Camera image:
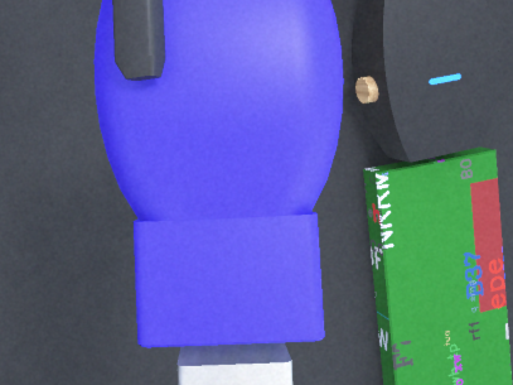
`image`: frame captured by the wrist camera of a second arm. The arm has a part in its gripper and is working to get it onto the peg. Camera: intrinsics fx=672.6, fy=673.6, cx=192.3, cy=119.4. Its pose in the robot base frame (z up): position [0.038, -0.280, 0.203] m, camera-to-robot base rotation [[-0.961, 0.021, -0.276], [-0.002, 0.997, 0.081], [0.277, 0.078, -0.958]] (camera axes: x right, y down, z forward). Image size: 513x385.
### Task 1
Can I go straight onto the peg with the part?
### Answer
Yes. It's lined up and straight, so push it straight on.

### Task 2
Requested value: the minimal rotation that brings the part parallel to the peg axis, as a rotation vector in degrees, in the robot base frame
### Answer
[0, 0, 0]

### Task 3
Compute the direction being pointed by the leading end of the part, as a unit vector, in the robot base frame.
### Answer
[0.00, 0.99, 0.17]

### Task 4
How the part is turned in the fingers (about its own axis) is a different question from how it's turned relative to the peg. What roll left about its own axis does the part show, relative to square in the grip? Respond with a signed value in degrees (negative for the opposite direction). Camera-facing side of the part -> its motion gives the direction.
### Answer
-30

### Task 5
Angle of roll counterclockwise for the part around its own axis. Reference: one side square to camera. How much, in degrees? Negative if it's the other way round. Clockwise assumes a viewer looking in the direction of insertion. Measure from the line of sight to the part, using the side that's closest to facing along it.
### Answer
0

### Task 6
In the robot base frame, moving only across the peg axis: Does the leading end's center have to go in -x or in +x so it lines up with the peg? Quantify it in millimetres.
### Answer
0.3 mm -x

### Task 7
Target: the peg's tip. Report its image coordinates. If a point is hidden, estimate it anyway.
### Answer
[233, 349]

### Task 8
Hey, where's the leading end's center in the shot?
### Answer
[229, 324]

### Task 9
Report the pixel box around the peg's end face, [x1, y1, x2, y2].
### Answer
[176, 335, 292, 366]

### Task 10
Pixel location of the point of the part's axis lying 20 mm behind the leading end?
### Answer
[222, 177]

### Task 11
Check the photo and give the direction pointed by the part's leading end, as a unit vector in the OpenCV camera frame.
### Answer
[0.05, 1.00, -0.09]

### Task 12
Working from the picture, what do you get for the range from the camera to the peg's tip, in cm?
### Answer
9.7 cm

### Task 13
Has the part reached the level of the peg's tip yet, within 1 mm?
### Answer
No

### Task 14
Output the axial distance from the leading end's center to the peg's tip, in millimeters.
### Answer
3.4

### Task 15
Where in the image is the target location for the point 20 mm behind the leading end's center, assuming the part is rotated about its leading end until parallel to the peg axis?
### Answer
[222, 177]

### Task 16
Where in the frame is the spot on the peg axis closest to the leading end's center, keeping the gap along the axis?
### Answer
[231, 324]

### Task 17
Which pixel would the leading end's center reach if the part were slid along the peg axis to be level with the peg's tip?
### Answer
[230, 349]
